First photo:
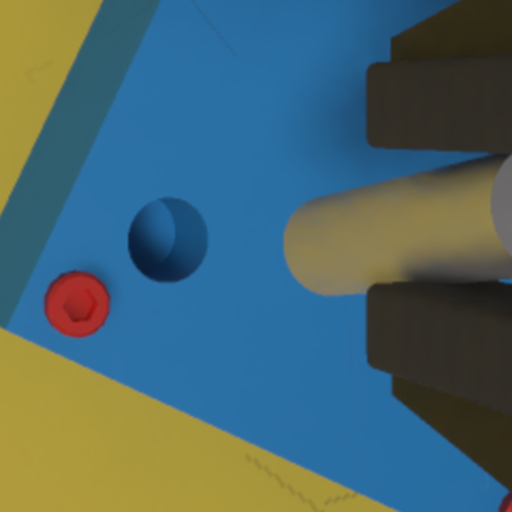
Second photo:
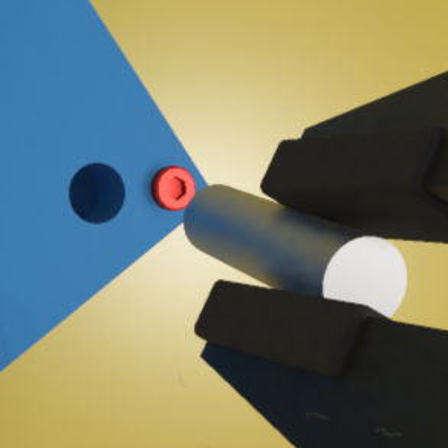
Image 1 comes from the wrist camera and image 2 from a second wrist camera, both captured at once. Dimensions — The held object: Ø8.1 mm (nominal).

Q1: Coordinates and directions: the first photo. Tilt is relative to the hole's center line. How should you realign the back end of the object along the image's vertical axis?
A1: Tilt it down

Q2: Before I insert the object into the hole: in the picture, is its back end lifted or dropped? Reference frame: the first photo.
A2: Lifted

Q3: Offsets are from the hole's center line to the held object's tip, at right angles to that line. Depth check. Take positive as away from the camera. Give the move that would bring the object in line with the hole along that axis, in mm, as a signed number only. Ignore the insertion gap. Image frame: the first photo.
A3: +0.6

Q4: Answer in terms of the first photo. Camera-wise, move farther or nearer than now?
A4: Farther

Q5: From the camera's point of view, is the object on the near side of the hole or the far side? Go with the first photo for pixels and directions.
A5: The near side.

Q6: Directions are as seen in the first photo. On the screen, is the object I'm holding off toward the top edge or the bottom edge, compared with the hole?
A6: top

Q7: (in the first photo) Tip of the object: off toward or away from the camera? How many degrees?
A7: Away, 2.0°
